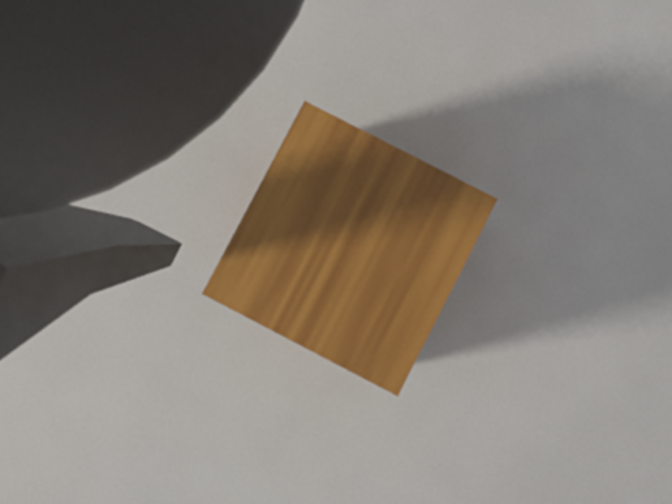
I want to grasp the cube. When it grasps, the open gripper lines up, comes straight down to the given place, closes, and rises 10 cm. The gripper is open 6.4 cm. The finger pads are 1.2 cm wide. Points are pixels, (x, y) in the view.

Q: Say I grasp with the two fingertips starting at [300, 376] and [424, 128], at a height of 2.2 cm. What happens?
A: It's held firmly, and lifts cleanly.
